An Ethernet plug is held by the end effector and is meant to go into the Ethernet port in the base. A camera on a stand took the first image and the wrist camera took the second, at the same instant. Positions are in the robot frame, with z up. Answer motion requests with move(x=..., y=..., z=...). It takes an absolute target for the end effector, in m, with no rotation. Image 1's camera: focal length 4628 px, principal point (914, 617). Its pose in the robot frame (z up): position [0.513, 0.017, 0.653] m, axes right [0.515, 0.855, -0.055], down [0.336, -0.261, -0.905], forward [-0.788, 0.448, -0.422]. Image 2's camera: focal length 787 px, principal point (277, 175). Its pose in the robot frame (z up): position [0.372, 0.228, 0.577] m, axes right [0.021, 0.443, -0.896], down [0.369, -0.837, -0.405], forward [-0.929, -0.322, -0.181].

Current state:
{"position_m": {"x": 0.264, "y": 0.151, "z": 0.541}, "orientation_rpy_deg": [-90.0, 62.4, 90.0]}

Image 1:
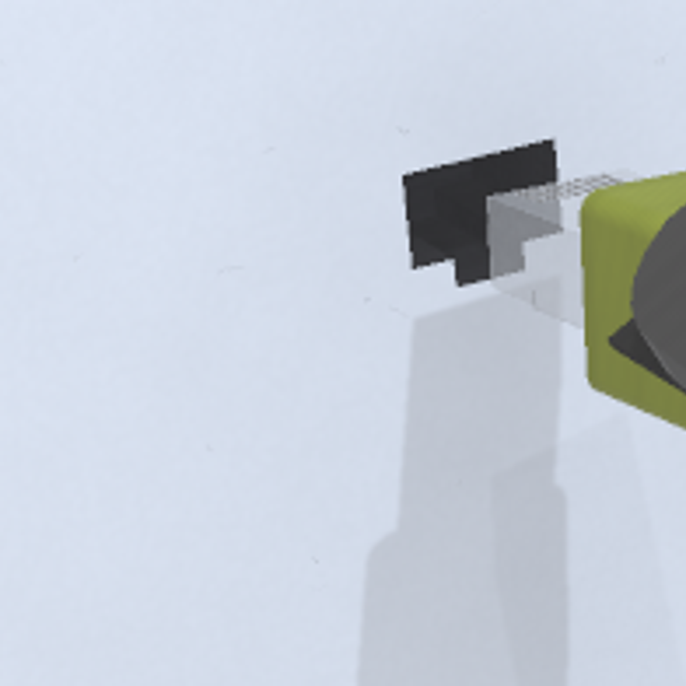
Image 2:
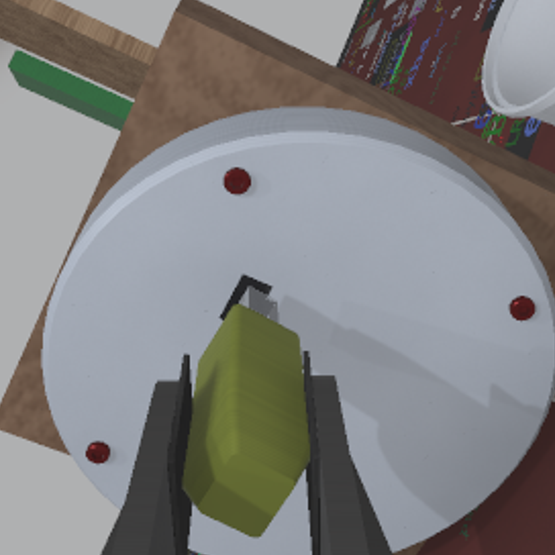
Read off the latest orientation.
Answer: [-90.0, 62.4, 90.0]
